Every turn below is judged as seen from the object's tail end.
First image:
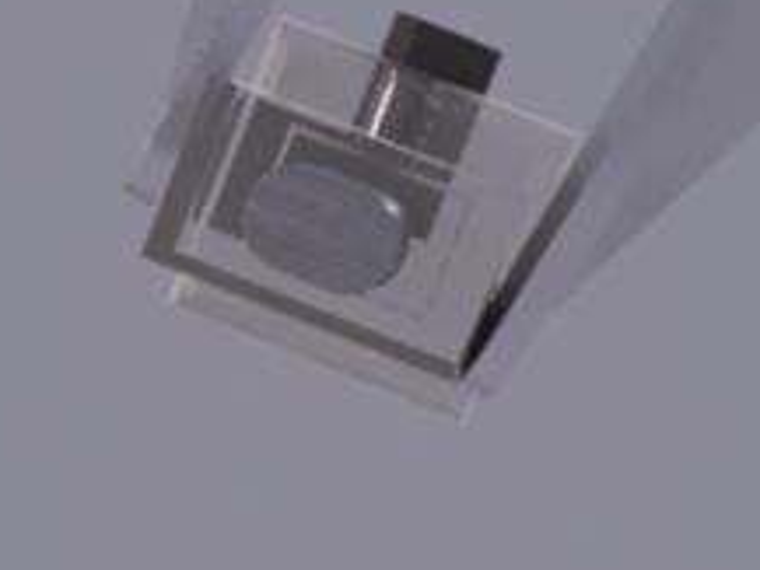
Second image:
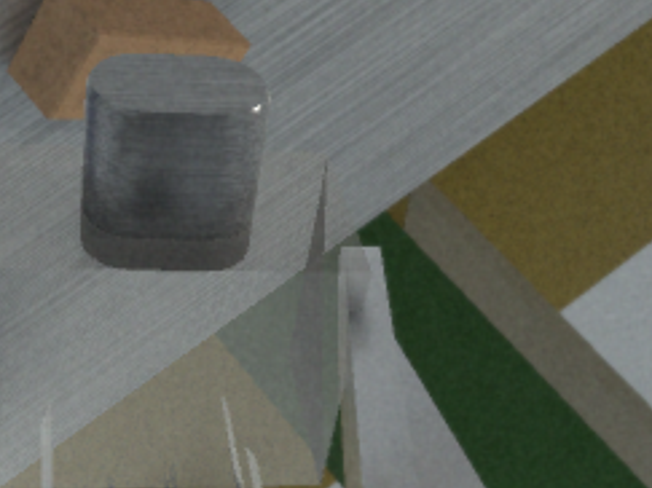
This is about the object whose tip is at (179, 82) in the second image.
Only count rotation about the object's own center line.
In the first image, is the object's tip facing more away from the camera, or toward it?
toward

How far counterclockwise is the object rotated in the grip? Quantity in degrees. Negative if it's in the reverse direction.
-9.2

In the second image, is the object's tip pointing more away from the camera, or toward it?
toward

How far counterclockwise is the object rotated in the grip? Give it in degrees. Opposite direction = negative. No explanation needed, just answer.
-9.2
